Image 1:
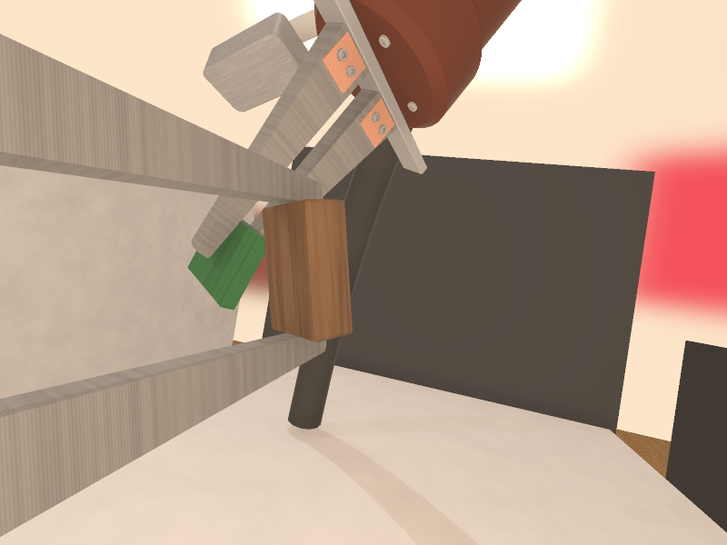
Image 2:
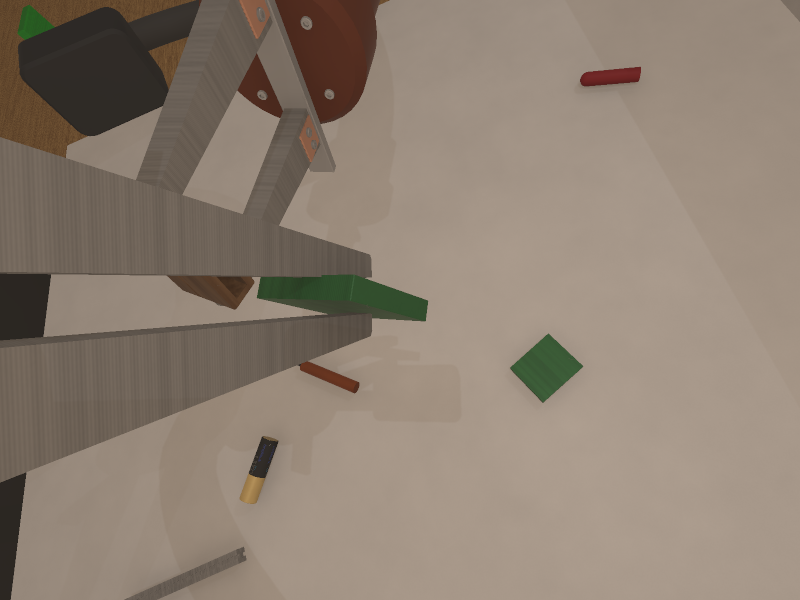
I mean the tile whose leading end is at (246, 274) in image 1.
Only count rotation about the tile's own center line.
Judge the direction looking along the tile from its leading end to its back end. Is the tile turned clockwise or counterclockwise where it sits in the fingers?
counterclockwise

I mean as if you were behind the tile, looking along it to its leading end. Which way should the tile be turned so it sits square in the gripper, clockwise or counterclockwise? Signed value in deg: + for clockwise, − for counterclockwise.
-13

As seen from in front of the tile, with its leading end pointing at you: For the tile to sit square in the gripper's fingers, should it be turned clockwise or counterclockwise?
clockwise

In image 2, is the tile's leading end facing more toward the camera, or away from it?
away
